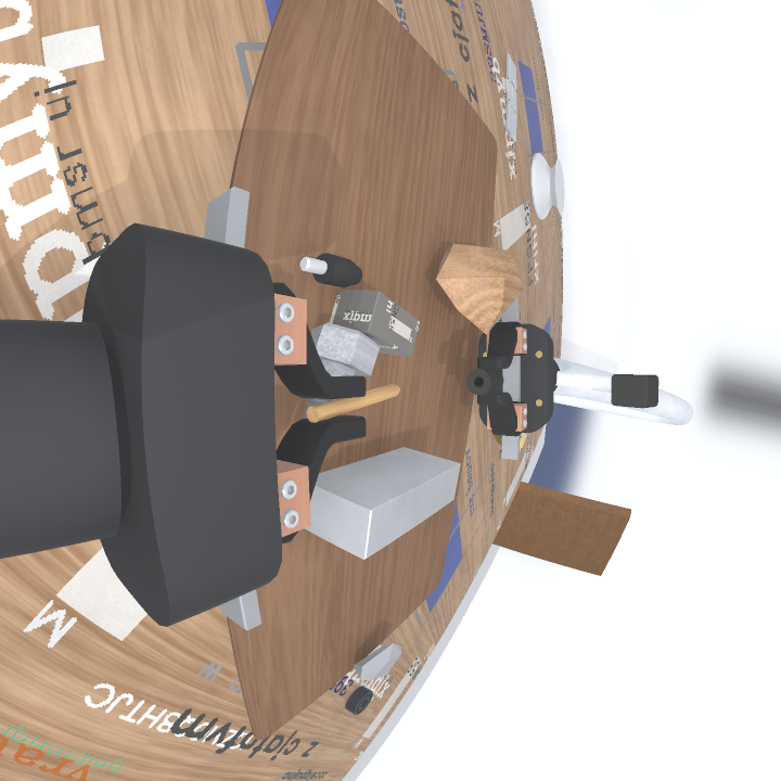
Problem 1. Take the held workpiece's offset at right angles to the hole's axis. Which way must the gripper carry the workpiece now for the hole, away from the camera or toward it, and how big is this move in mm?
Toward the camera, 11 mm.
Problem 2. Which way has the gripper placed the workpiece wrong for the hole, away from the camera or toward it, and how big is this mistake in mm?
Away from the camera, 11 mm.
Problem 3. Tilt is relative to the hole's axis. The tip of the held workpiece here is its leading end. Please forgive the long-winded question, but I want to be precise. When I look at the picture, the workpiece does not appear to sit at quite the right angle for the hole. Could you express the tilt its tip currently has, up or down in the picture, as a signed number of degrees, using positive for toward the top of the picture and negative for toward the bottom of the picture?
+6°
